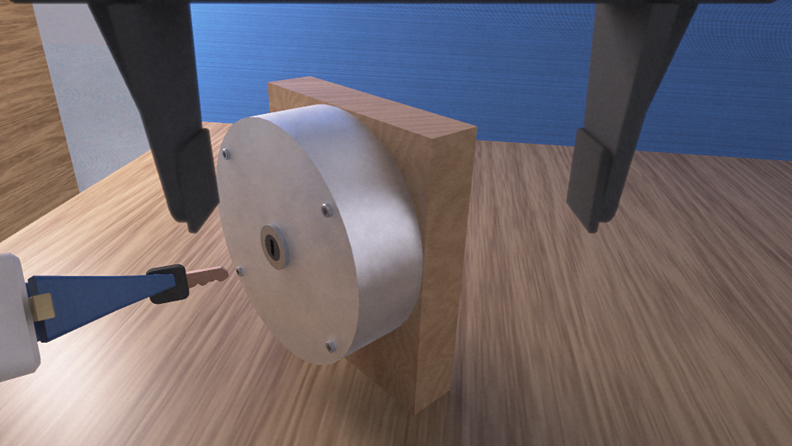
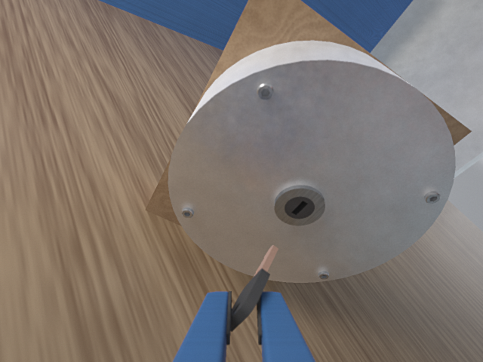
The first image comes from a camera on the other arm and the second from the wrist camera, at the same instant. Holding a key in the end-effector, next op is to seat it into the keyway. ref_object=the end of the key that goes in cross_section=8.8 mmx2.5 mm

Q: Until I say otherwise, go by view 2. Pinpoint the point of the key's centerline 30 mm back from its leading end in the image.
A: (246, 299)
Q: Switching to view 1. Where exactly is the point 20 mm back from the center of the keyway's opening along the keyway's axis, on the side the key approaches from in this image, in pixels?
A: (237, 260)
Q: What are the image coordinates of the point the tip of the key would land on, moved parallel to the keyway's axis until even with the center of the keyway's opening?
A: (265, 259)
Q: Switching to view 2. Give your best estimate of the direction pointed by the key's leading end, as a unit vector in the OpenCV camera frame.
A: [0.40, -0.40, 0.82]
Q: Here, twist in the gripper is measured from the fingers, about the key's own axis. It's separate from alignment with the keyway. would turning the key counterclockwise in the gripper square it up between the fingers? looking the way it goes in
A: yes
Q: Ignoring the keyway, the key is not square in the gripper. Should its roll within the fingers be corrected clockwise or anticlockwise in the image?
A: Anticlockwise
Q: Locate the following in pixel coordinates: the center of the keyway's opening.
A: (299, 208)
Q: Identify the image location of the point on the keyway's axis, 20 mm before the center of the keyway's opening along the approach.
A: (303, 238)
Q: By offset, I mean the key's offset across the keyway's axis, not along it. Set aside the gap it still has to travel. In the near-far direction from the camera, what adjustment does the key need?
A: Move it nearer the camera.
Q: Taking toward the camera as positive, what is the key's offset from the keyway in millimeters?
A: -3.3 mm
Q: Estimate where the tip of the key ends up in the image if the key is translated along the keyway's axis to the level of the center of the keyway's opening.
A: (272, 214)
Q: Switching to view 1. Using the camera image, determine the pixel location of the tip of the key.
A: (228, 273)
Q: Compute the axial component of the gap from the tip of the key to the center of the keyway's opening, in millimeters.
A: 22.1 mm
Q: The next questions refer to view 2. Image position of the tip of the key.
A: (273, 248)
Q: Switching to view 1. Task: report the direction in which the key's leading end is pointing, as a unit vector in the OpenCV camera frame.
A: [0.94, -0.15, 0.32]
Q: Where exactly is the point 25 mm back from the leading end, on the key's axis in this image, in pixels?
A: (177, 282)
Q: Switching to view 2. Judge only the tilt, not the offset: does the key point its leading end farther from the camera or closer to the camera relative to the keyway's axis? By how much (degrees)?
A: Farther, 13 degrees
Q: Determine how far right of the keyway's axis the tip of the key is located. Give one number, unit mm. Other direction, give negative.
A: -13.4
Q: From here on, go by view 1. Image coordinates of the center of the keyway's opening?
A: (272, 247)
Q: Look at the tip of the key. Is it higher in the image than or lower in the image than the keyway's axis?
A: Lower
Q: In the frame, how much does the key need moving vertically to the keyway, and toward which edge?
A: 4.6 mm, toward the top edge
